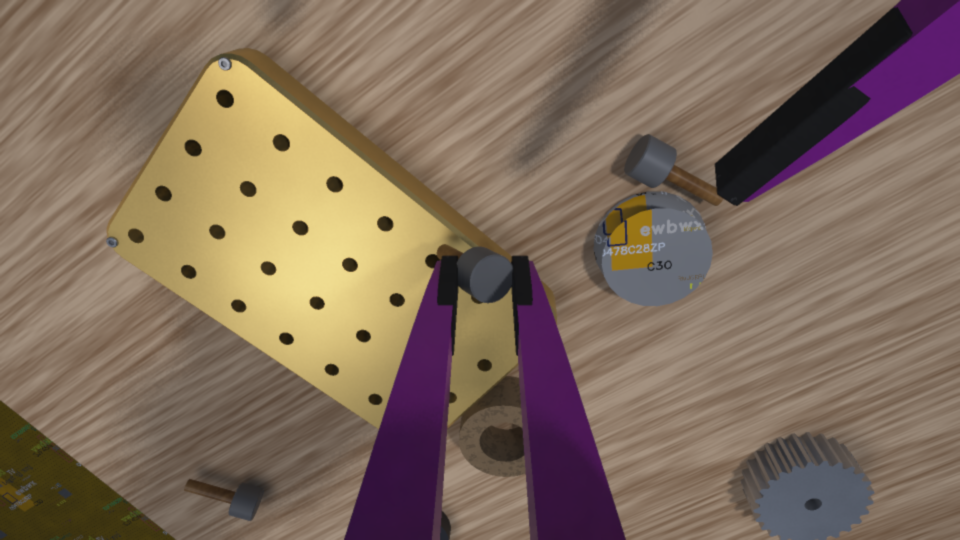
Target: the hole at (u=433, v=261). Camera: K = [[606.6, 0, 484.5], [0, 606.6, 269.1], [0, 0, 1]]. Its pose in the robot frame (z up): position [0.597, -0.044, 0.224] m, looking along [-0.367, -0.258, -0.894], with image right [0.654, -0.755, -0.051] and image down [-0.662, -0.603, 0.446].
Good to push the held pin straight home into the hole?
Not yet. Tilt the held pin's tail end 28 deg left and 18 deg farther from the camera, pivoting on its leading end. Move the held pin 3 mm left and 8 mm farther from the camera. Then slide it straight in.
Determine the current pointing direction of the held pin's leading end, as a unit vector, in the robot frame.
[-0.45, 0.31, -0.84]
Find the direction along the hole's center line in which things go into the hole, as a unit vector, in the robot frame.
[0.00, 0.00, -1.00]
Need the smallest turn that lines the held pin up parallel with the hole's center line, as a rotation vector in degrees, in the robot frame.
[-19, -27, 0]
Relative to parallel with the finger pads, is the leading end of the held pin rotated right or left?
Left
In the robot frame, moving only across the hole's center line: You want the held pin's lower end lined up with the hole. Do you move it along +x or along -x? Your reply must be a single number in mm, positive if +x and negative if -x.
-9
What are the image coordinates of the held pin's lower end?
(444, 252)
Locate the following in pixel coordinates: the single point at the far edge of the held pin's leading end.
(443, 259)
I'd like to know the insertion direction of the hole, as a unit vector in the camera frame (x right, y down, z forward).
[0.05, -0.45, 0.89]
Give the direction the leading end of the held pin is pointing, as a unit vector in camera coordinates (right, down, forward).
[-0.49, -0.26, 0.83]
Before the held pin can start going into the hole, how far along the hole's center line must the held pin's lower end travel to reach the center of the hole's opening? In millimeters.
7 mm
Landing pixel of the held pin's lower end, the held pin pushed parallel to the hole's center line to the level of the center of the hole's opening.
(446, 244)
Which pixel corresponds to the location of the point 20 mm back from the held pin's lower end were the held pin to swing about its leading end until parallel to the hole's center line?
(437, 277)
